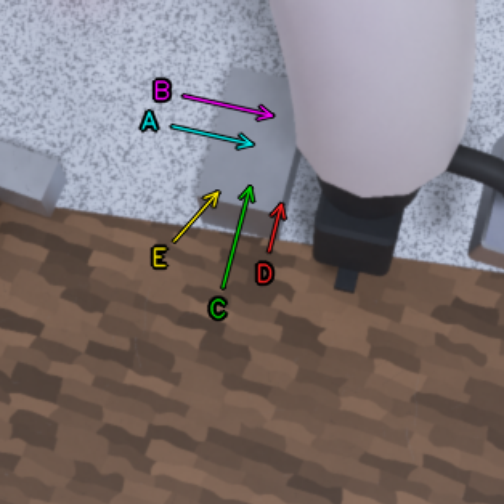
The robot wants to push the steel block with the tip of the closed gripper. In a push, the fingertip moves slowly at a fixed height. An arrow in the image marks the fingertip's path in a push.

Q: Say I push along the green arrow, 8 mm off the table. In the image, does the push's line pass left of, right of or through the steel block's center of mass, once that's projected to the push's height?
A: Through it

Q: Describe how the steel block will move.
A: It slides along with almost no turn.
